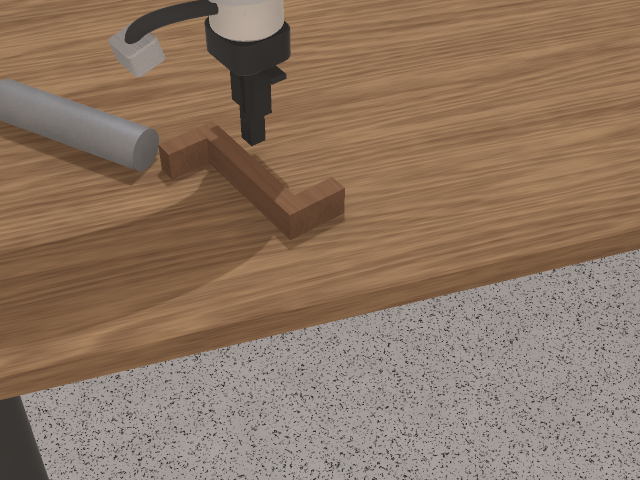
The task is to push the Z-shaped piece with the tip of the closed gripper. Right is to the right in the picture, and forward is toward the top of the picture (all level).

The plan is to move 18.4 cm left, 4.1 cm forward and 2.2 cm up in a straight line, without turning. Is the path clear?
No.
